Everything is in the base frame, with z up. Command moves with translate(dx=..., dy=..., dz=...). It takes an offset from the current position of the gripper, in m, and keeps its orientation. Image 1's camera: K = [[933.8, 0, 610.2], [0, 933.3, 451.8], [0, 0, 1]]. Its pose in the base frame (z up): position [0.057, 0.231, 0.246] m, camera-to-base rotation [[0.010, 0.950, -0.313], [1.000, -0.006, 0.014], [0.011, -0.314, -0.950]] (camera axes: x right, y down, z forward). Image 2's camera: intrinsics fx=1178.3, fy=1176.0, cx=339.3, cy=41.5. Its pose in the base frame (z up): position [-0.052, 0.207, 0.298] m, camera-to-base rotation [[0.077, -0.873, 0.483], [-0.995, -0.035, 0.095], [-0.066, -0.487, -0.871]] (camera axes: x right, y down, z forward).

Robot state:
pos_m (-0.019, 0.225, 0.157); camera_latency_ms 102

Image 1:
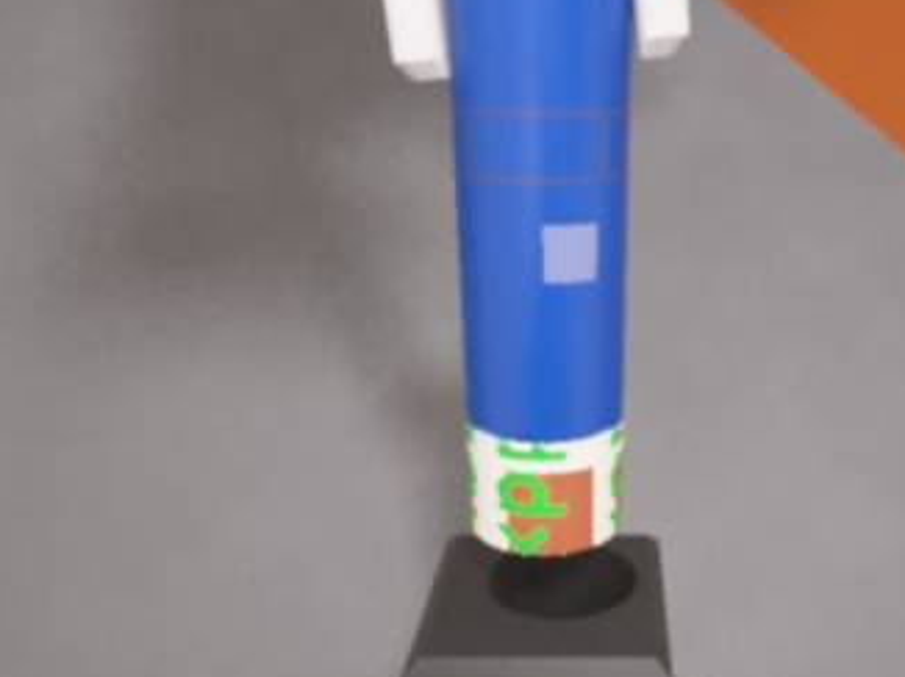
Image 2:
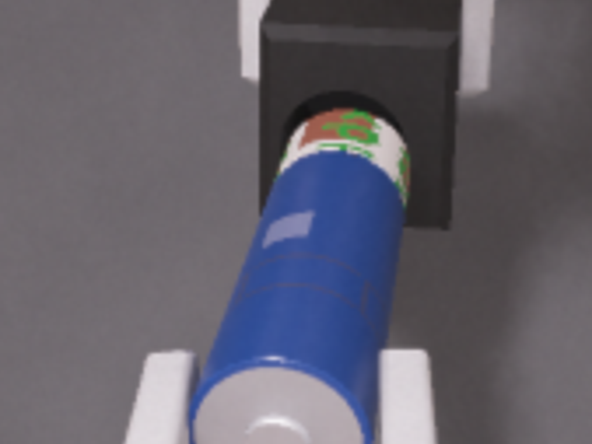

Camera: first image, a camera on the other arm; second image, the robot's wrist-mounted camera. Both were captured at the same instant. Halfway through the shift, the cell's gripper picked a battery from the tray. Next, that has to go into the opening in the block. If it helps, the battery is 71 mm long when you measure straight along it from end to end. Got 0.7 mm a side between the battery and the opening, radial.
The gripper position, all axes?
(-0.019, 0.225, 0.157)
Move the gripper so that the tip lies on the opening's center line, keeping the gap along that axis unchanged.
translate(dx=-0.001, dy=0.002, dz=-0.001)
